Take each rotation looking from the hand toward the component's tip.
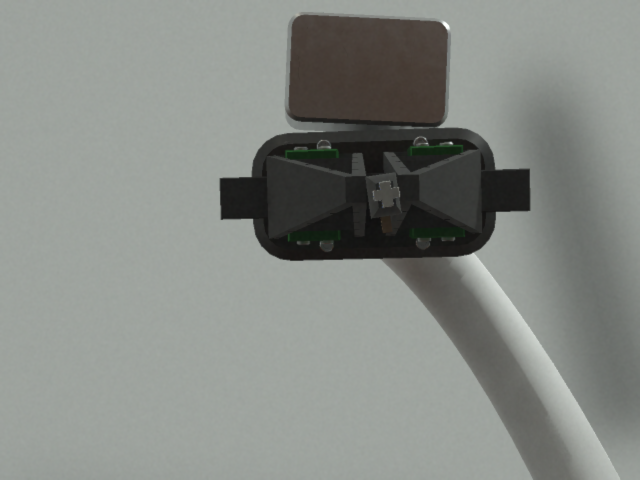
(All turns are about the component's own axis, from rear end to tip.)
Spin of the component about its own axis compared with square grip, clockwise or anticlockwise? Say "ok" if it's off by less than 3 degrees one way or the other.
clockwise

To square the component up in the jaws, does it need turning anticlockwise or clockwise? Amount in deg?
7 degrees anticlockwise
